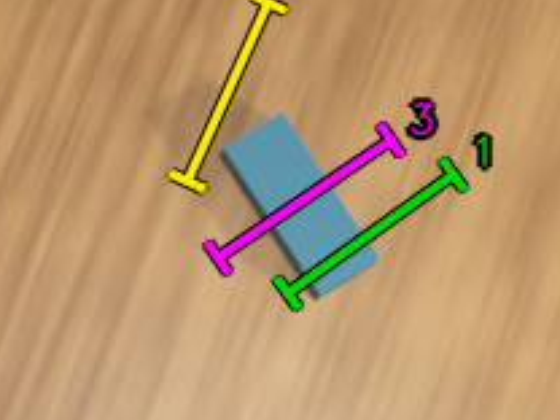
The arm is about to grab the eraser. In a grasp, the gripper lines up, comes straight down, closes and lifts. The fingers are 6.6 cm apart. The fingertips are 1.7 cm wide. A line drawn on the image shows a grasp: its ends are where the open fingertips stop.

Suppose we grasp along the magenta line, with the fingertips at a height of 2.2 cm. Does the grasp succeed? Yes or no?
No
